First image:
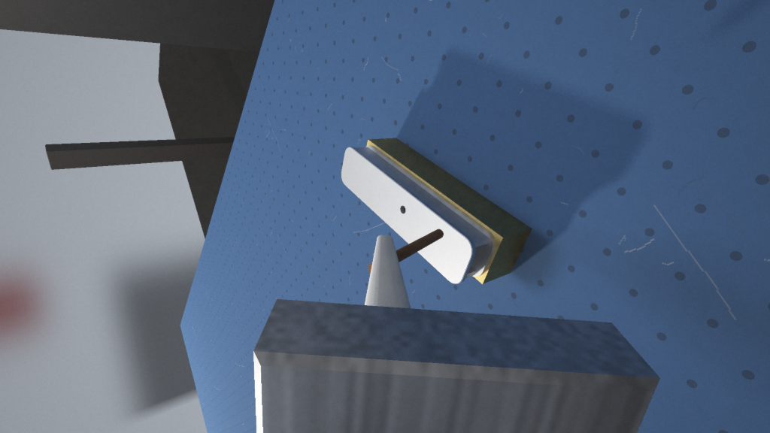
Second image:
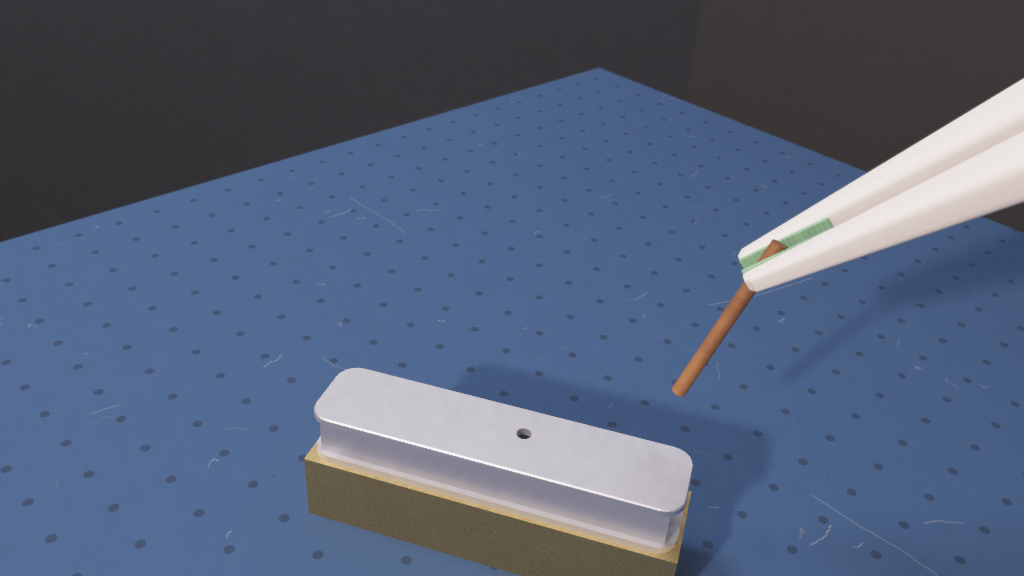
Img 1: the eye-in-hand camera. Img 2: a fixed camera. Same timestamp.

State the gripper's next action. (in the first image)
Tilt the held round peg's back end 5.0 degrees up in the image and 21.1 degrees away from the camera, pivoting on its tip. Move the held round peg 15.7 mm up in the image and 43.1 mm away from the camera. Then push it straight in.
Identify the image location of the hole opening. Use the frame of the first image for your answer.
(402, 209)
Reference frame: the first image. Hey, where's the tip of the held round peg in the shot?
(439, 233)
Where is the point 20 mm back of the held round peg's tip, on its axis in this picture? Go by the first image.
(419, 244)
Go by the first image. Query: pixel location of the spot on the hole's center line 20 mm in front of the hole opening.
(374, 215)
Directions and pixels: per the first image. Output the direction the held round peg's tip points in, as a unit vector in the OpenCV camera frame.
[0.51, -0.17, 0.84]
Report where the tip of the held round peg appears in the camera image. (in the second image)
(678, 392)
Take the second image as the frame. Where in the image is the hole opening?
(524, 433)
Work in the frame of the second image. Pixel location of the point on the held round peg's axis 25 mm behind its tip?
(721, 328)
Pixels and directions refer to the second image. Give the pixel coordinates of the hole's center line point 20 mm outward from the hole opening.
(528, 383)
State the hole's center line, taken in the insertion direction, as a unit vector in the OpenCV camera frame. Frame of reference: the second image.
[-0.06, 0.83, 0.55]
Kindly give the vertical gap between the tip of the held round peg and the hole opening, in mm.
17.4 mm
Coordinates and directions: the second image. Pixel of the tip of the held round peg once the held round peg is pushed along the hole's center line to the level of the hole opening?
(669, 434)
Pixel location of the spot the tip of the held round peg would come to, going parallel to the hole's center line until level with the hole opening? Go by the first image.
(465, 227)
